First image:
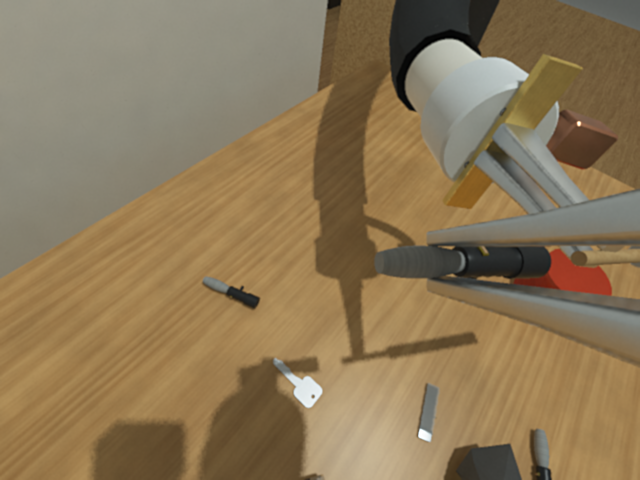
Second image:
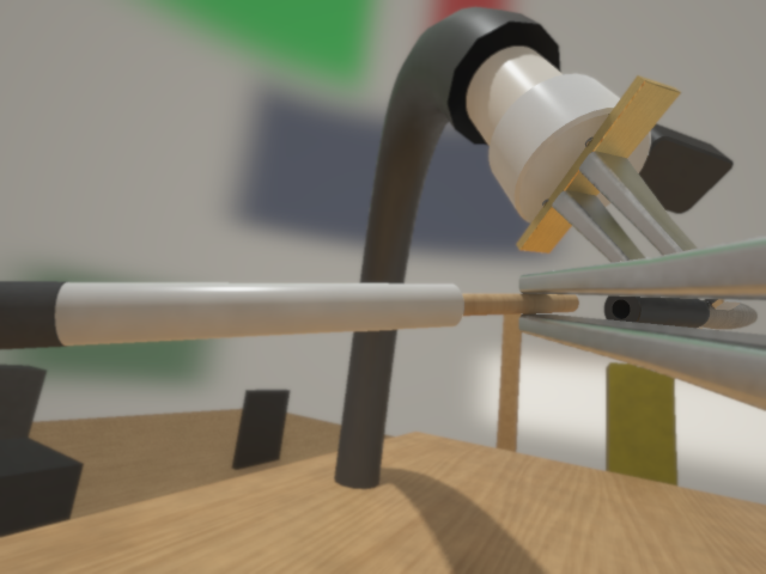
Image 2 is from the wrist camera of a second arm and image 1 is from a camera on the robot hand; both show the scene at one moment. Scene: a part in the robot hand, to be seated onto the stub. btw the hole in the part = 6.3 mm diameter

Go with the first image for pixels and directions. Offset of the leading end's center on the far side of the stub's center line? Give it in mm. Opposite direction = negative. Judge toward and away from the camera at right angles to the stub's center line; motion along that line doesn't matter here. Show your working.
The first image: leading end at (535, 260), stub at (578, 258)
The second image: leading end at (620, 309), stub at (570, 302)
Let g be the gap along the axis, d the offset away from the first image's camera, and s the offset downward in the first image
s ≈ 0.0 mm
In the first image it looks 12.5 mm out along the axis: 0.5 g + 0.87 d = 12.5
In the second image it looks 2.5 mm across the axis (down is positive): 0.84 d + 0.55 s = 2.5
Solving: g = 19.8 mm, d = 3.0 mm
Answer: 3.0

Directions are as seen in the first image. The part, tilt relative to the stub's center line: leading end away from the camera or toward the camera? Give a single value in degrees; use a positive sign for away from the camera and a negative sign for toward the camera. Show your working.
Leading end at (535, 260)
50 mm back along its center line: (415, 262)
If it were straight, that would be at (424, 265)
The difference has a component of 9.0 px away from the camera
At about 2.02 px/mm, that's 9.0 / 2.02 = 4.5 mm
Its back end leans asin(4.5 / 50) = 5° that way, so its leading end points toward the camera
Answer: -5

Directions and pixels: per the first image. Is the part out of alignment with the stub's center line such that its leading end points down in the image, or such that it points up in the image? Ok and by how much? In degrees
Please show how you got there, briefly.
Leading end at (535, 260)
50 mm back along its center line: (415, 262)
If it were straight, that would be at (424, 265)
The difference has a component of 3.7 px up in the image
At about 3.14 px/mm, that's 3.7 / 3.14 = 1.2 mm
Its back end leans asin(1.2 / 50) = 1° that way, so its leading end points down in the image
Answer: Down, 1°

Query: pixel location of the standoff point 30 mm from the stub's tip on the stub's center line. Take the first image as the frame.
(523, 260)

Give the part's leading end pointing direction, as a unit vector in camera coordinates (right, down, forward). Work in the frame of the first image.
[0.96, 0.01, 0.27]

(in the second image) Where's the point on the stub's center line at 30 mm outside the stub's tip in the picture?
(636, 301)

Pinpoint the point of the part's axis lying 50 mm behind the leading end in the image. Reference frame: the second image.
(723, 314)

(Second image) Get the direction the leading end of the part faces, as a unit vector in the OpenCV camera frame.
[-0.94, -0.06, -0.33]

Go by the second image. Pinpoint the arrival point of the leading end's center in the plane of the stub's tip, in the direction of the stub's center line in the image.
(575, 310)

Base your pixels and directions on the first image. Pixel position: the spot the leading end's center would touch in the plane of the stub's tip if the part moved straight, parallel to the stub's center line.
(570, 258)
